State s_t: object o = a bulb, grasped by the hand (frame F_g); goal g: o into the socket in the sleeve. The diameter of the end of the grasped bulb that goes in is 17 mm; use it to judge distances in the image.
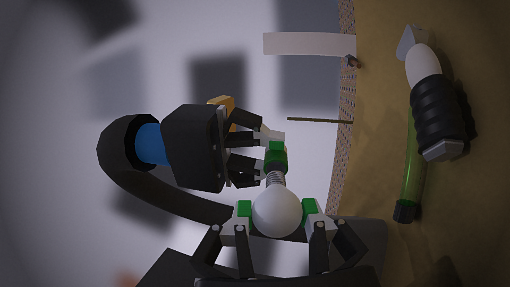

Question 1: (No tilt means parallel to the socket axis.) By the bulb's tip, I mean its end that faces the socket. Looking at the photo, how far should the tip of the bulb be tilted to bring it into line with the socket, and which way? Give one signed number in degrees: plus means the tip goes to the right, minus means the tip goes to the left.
3°
